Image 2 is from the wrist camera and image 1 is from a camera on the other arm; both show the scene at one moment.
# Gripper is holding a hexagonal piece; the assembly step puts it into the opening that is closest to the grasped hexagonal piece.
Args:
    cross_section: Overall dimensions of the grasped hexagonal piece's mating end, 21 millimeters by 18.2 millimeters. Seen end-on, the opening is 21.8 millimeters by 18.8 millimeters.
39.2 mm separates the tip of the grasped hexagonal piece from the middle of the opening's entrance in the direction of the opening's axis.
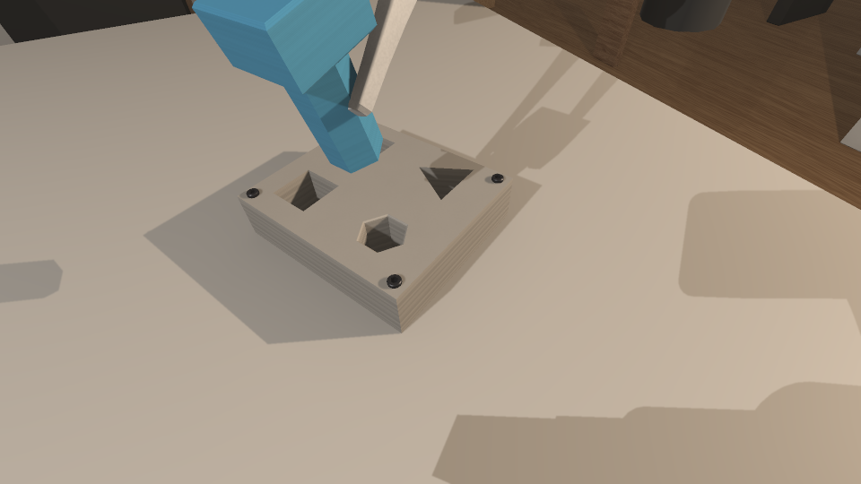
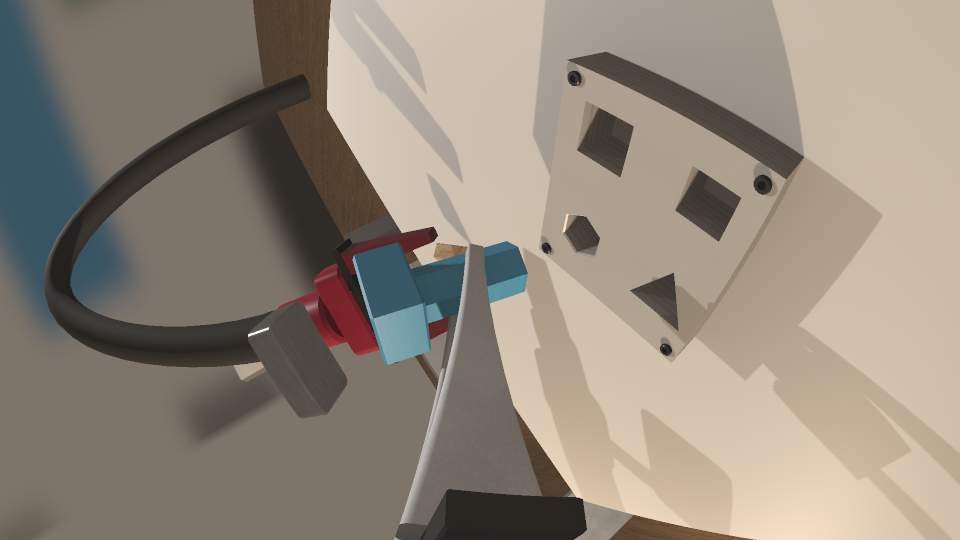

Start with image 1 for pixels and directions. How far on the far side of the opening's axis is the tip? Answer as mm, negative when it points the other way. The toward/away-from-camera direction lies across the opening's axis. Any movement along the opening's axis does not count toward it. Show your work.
Image 1: tip at (356, 150), opening at (382, 232)
Image 2: tip at (515, 266), opening at (580, 235)
Let g be the gap along the axis, d the offset away from image 1's camera, and s the offset to the right in image 1
s ≈ -4.1 mm
In image 1 it looks 30.5 mm out along the axis: 0.7 g + 0.71 d + 0.01 s = 30.5
In image 2 it looks 27.4 mm out along the axis: 0.78 g - 0.62 d + 0.1 s = 27.4
Solving: g = 39.2 mm, d = 4.4 mm
=> 4.4
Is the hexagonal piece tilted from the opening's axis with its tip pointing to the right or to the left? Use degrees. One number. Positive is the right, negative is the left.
12
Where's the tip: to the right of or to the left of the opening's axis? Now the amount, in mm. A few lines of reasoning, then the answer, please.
Tip at (356, 150), opening at (382, 232)
Gap along the axis ≈ 39.2 mm
Pushed straight in, it lands at (371, 227)
Its miss has a component of 9.6 px to the left
Scale that way ≈ 2.34 px/mm
Offset = 9.6 / 2.34 = 4.1 mm
=> Left, 4.1 mm
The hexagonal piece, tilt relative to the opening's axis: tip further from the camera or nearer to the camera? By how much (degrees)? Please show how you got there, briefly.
If it were straight, the hexagonal piece would be seen about 57° from end-on
It's seen about 48° from end-on
Its back end leans 57 - 48 = 9° nearer to the camera, so its tip points further from the camera
=> Further, 9°
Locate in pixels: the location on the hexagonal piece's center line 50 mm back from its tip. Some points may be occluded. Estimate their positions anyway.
(287, 13)
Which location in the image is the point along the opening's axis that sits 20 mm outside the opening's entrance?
(376, 197)
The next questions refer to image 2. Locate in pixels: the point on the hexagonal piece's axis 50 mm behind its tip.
(390, 304)
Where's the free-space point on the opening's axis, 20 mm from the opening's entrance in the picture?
(549, 255)
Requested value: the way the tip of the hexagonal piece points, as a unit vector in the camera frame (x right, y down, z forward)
[0.92, -0.28, 0.28]
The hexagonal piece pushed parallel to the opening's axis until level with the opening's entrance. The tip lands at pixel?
(582, 225)
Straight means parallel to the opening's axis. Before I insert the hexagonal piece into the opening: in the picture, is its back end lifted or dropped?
Lifted
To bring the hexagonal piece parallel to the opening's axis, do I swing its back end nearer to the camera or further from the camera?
Nearer
